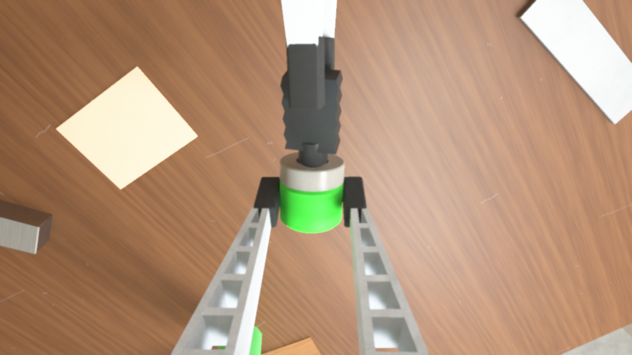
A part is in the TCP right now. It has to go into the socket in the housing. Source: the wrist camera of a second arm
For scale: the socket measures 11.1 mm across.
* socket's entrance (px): (312,160)
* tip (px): (313,159)
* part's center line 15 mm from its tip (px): (312,121)
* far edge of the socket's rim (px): (312,155)
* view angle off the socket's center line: 72 degrees
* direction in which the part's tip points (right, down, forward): [0.01, 0.81, 0.59]
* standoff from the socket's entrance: 1.4 mm
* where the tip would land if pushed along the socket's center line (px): (313,163)
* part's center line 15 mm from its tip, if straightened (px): (314,117)
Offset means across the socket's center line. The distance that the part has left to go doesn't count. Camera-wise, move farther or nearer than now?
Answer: Farther
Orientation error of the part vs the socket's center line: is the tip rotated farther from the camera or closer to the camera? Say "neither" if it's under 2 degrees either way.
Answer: farther
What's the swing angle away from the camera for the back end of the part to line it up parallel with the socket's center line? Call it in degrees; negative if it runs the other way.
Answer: 15
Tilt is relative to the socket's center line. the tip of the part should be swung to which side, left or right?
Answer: left
